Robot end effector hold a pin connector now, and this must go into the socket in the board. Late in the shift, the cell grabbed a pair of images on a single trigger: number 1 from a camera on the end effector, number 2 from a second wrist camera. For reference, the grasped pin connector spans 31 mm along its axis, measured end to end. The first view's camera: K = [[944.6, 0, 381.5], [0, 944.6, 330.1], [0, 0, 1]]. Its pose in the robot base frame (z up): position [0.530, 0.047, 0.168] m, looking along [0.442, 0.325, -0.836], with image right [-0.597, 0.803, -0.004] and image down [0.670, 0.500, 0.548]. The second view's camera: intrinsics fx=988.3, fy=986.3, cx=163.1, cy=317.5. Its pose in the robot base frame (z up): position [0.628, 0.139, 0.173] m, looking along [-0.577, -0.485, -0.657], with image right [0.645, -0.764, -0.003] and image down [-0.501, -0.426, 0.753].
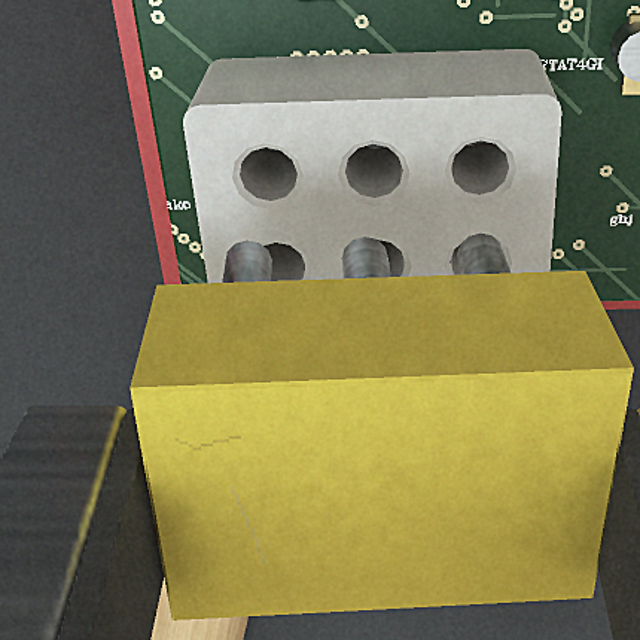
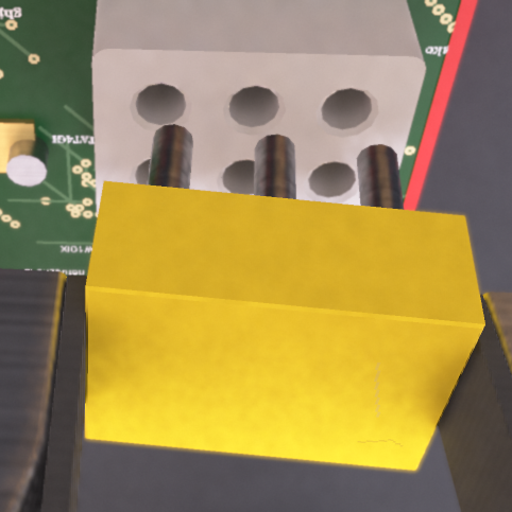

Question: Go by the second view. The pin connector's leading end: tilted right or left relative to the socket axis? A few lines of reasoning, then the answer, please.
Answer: Leading end at (267, 188)
30 mm back along its center line: (266, 383)
If it were straight, that would be at (287, 384)
The difference has a component of 20.7 px left
At about 9.87 px/mm, that's 20.7 / 9.87 = 2.1 mm
Its tail end leans asin(2.1 / 30) = 4° that way, so its leading end points right
So: right

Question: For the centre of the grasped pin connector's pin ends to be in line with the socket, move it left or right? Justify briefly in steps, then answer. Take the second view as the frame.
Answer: Leading end at (267, 188), socket at (249, 147)
Gap along the axis ≈ 12.5 mm
Pushed straight in, it lands at (261, 124)
Its miss has a component of 13.6 px right
Scale that way ≈ 7.65 px/mm
Offset = 13.6 / 7.65 = 1.8 mm
So: left

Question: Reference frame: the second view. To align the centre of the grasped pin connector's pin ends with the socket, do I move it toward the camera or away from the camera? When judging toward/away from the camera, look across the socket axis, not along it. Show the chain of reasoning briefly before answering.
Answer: The second view: leading end at (267, 188), socket at (249, 147)
The first view: leading end at (365, 306), socket at (375, 221)
Let g be the gap along the axis, d the offset away from the second view's camera, and s the offset to the right in the second view
s ≈ 1.8 mm
In the second view it looks 5.2 mm out along the axis: 0.63 g + 0.77 d - 0.01 s = 5.2
In the first view it looks 9.0 mm out along the axis: 0.45 g - 0.87 d + 0.2 s = 9.0
Solving: g = 12.5 mm, d = -3.5 mm
So: away

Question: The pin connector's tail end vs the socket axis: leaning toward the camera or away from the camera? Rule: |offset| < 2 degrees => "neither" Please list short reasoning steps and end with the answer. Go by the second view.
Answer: Leading end at (267, 188)
30 mm back along its center line: (266, 383)
If it were straight, that would be at (287, 384)
The difference has a component of 2.0 px toward the camera
At about 5.91 px/mm, that's 2.0 / 5.91 = 0.3 mm
Its tail end leans asin(0.3 / 30) = 1° that way, so its leading end points away from the camera
So: neither

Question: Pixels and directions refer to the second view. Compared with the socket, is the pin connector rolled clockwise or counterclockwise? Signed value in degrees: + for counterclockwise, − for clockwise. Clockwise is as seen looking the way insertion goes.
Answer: -2

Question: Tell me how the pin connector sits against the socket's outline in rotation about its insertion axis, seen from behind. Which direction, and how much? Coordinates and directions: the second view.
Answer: Clockwise, 2 degrees
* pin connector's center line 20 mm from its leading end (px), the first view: (377, 423)
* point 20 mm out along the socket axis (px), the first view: (374, 313)
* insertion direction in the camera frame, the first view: [0.00, -0.55, 0.84]
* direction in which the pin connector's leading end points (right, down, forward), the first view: [-0.07, -0.54, 0.84]
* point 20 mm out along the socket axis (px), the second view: (258, 253)
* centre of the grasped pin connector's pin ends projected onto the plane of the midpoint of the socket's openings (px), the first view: (367, 250)

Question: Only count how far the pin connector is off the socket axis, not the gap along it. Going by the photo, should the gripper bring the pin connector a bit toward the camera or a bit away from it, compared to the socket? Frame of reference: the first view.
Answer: A bit toward the camera, 3.8 mm.

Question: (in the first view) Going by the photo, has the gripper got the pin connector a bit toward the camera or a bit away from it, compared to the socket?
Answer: A bit away from the camera, 3.8 mm.
